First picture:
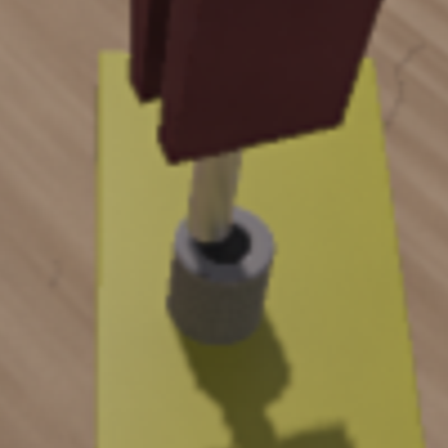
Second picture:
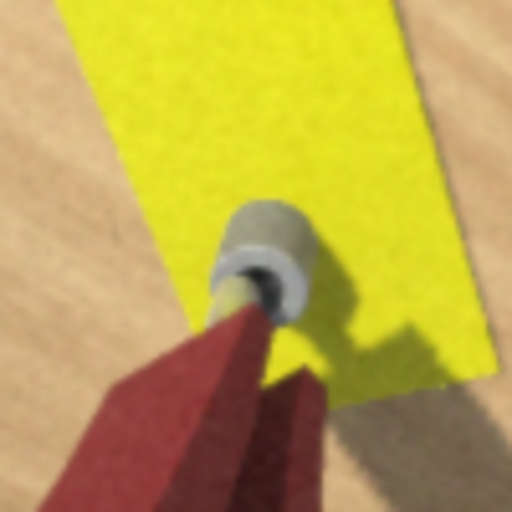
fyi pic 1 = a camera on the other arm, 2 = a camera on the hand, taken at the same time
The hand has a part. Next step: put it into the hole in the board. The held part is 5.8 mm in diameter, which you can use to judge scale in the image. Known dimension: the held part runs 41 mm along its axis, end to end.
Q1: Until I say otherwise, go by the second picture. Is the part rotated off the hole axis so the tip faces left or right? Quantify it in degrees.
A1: Unclear from this view: probably between 28.0° left and 10.0° right. I'd look again from closer, or from another side.

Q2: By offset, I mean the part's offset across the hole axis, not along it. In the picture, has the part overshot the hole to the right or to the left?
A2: It has overshot to the left.

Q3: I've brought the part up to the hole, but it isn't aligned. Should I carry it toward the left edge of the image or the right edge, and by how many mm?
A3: The right edge, 2.4 mm

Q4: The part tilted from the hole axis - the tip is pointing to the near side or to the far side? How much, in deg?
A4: Can't tell exactly from this view: probably between 34.0° to the near side and 4.0° to the far side. A closer look or another angle would help.
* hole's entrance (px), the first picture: [224, 241]
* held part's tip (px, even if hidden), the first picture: [207, 228]
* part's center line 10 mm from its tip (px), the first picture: [215, 179]
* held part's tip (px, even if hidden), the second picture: [238, 292]
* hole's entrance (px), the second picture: [258, 290]
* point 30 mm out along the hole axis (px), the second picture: [227, 417]
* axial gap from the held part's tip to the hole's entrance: 1.3 mm
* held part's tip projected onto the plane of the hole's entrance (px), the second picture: [240, 287]
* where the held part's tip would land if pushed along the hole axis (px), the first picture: [206, 234]
